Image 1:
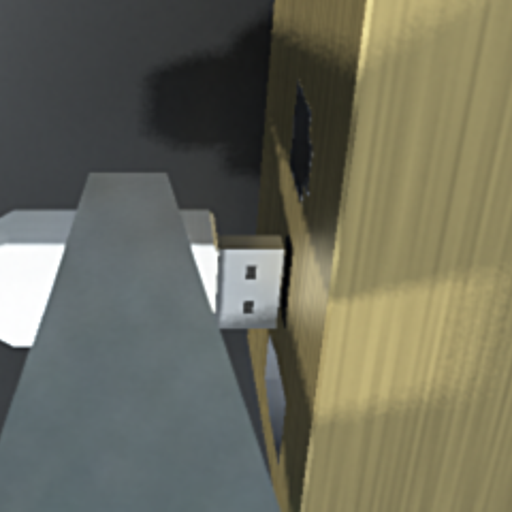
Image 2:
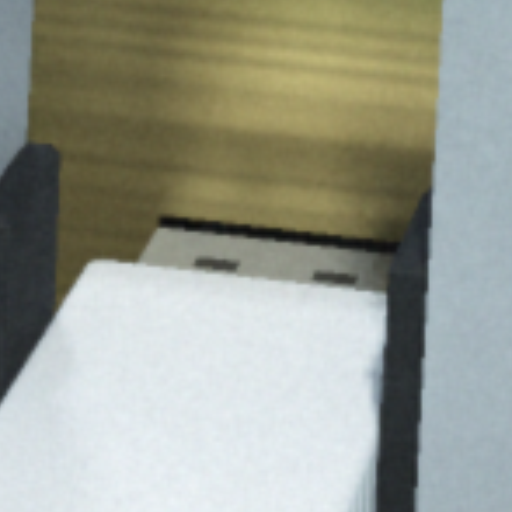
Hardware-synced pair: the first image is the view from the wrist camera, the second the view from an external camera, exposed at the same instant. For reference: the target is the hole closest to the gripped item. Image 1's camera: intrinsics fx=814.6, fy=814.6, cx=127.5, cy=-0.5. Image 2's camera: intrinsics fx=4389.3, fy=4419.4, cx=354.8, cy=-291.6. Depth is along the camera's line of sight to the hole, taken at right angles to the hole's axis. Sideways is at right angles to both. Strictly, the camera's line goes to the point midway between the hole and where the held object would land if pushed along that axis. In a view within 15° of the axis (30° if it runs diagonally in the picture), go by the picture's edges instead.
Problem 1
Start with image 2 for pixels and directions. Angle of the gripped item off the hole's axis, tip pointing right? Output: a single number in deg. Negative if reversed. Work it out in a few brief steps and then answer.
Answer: Tip at [289, 281]
20 mm back along its center line: [211, 437]
If it were straight, that would be at [211, 437]
The difference has a component of 0.1 px left
At about 21.04 px/mm, that's 0.1 / 21.04 = 0.0 mm
Its rear end leans asin(0.0 / 20) = 0° that way
Answer: 0
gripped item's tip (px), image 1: [278, 278]
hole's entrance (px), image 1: [285, 278]
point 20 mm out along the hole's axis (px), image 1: [140, 277]
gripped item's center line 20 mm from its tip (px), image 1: [133, 278]
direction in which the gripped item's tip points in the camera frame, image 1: [1.00, 0.00, 0.00]
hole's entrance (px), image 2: [292, 274]
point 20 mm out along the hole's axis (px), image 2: [215, 428]
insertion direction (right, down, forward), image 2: [0.17, -0.24, 0.95]
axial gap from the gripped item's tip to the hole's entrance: 1.0 mm
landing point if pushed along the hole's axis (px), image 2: [292, 274]
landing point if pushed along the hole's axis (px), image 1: [285, 278]
